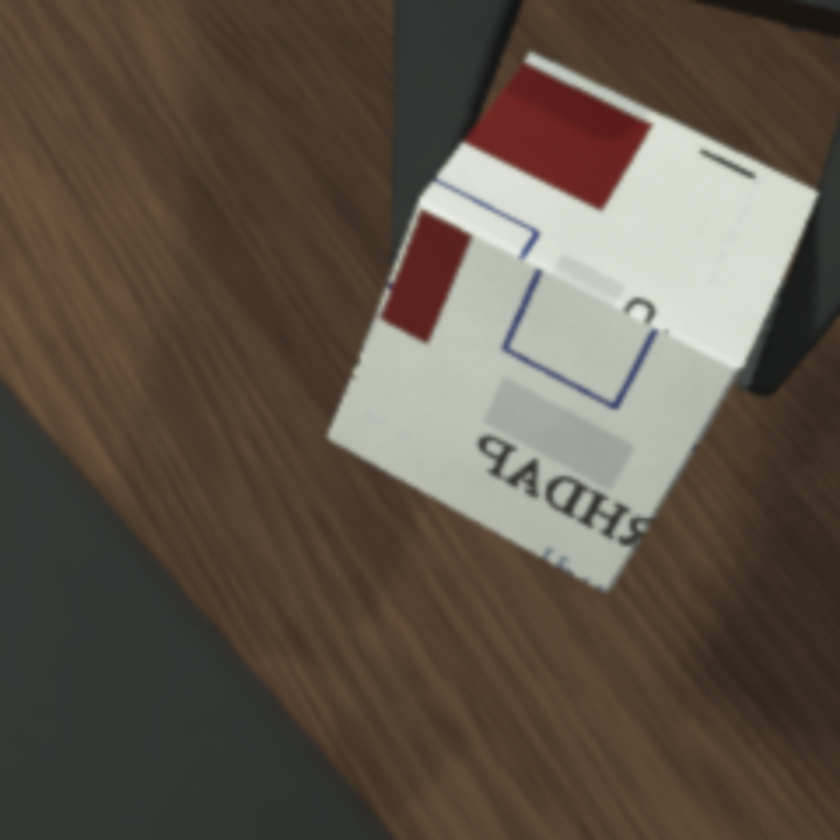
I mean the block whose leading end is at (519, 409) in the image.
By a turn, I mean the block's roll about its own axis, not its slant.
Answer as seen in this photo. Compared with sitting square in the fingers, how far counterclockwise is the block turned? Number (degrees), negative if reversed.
-13.0
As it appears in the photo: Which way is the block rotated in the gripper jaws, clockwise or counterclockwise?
clockwise
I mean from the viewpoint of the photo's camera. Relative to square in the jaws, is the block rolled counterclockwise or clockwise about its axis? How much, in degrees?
clockwise, 13.0°
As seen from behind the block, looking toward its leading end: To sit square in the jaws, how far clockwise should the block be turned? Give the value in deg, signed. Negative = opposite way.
13.0
